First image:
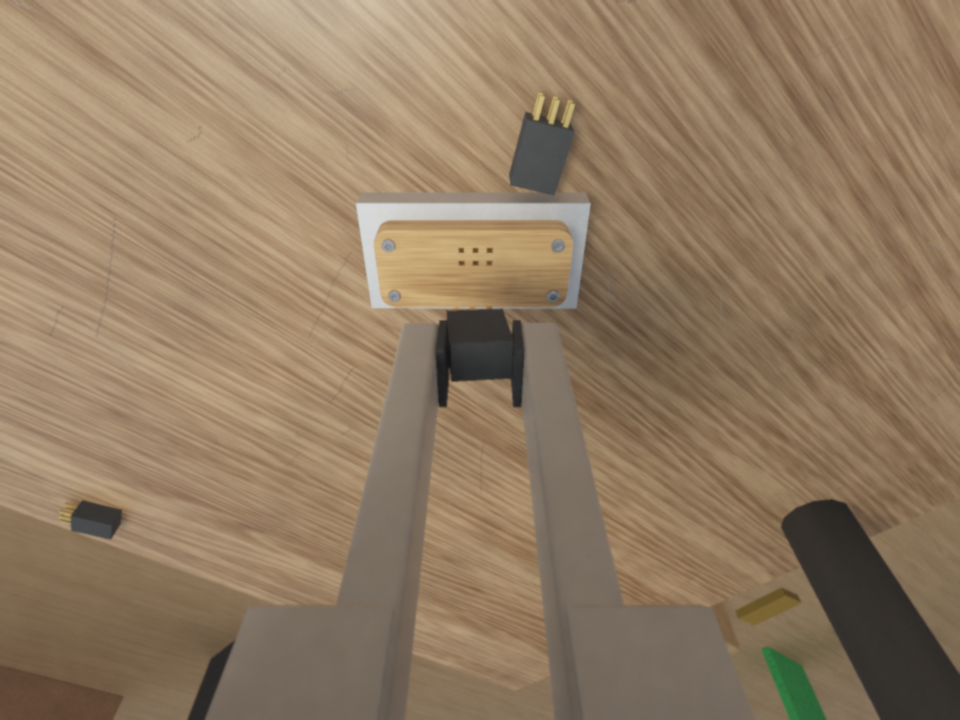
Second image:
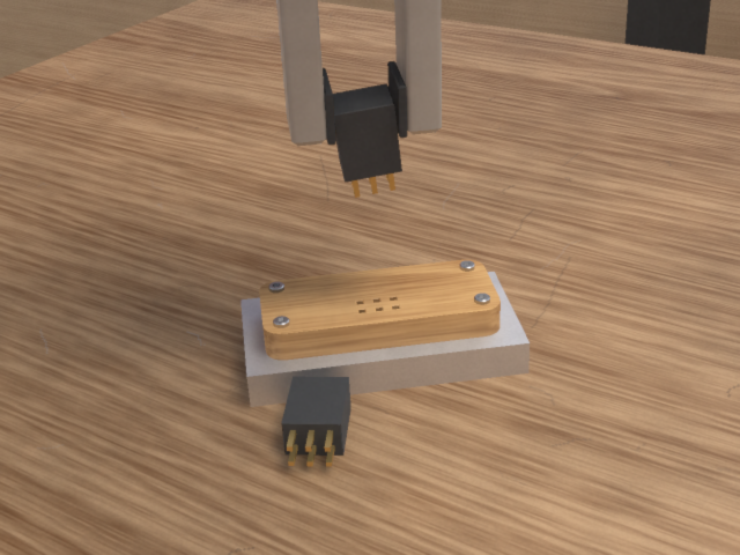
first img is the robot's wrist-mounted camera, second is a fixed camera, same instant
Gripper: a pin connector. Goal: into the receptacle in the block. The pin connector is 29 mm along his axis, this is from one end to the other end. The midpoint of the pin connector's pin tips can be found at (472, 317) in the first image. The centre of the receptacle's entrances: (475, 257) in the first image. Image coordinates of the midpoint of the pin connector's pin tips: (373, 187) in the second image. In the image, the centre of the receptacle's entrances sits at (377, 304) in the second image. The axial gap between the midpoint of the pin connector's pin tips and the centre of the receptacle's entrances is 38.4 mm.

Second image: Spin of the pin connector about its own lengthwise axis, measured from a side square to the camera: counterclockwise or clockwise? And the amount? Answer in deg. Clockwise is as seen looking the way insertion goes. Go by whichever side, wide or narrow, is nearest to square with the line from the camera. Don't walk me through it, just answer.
counterclockwise, 4 deg
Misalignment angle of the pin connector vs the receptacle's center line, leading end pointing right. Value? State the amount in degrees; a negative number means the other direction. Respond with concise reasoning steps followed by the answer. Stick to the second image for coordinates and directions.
Leading end at (373, 187)
20 mm back along its center line: (365, 127)
If it were straight, that would be at (370, 121)
The difference has a component of 5.5 px left
At about 3.65 px/mm, that's 5.5 / 3.65 = 1.5 mm
Its tail end leans asin(1.5 / 20) = 4° that way, so its leading end points right
Answer: 4
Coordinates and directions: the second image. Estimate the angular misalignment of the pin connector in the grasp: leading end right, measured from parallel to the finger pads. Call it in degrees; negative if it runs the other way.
5
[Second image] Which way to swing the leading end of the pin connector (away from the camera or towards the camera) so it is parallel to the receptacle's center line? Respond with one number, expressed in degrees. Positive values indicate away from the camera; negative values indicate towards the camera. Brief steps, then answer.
If it were straight, the pin connector would be seen about 65° from end-on
It's seen about 54° from end-on
Its tail end leans 65 - 54 = 11° towards the camera, so its leading end points away from the camera
Answer: -11
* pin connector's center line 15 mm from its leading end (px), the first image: (477, 338)
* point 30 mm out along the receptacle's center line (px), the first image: (474, 300)
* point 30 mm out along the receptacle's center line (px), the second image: (373, 215)
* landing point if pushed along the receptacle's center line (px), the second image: (379, 303)
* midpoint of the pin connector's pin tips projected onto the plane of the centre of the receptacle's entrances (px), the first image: (473, 259)
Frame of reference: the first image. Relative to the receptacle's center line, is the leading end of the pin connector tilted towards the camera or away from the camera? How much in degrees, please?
away, 10 deg
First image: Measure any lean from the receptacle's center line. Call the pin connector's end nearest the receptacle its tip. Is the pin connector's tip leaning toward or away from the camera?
It's leaning away from the camera.
